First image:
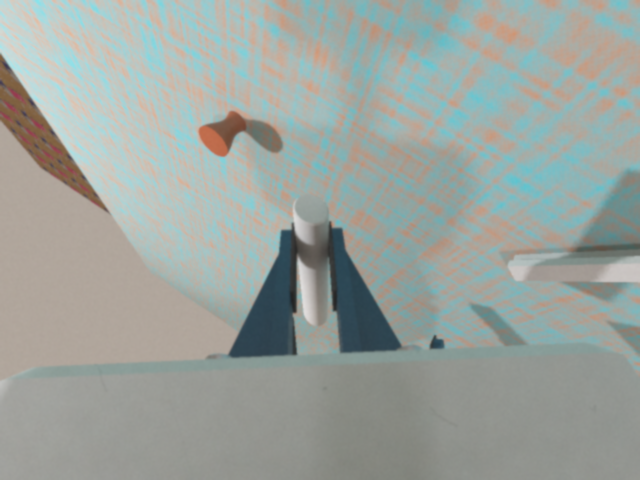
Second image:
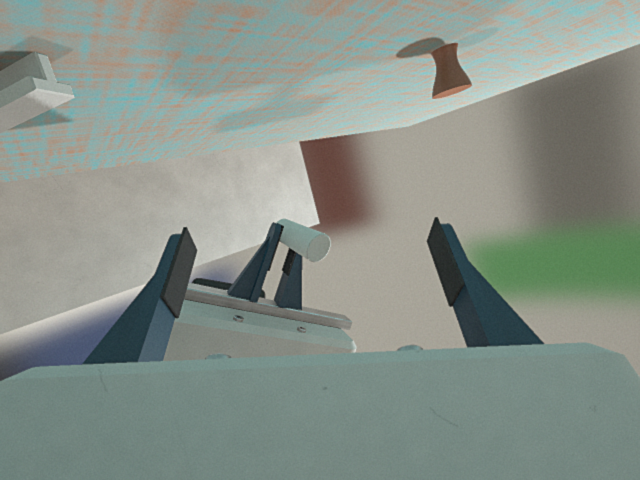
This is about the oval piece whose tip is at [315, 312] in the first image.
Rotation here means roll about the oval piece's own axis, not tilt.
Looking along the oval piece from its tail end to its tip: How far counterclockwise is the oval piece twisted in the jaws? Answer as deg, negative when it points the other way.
+15

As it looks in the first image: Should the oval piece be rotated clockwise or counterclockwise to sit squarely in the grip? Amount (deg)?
15° clockwise
